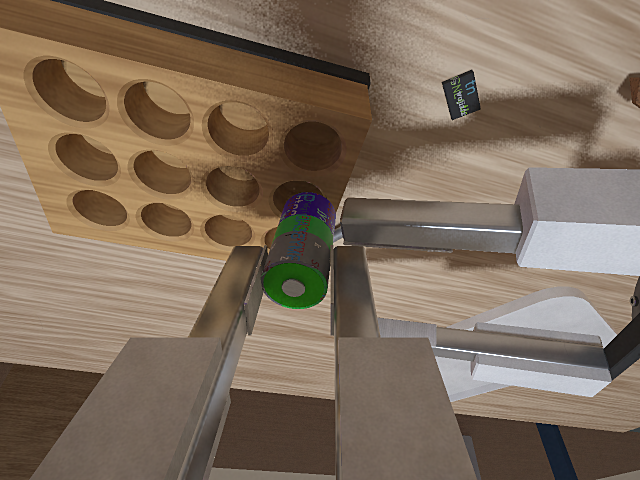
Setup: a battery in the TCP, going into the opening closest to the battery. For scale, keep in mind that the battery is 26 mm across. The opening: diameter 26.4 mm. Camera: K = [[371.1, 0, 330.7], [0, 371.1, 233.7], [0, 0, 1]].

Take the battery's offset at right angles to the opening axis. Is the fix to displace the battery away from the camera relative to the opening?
Yes
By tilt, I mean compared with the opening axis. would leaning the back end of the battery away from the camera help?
yes
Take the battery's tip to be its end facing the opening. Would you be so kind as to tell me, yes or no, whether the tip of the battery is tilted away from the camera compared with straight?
Yes
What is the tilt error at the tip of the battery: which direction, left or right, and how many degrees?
Right, 5°
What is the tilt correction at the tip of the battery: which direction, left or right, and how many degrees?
Left, 5°
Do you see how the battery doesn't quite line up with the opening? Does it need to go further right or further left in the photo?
It needs to go further left.
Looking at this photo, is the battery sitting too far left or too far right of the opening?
It's sitting too far right.
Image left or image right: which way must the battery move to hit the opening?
Image left
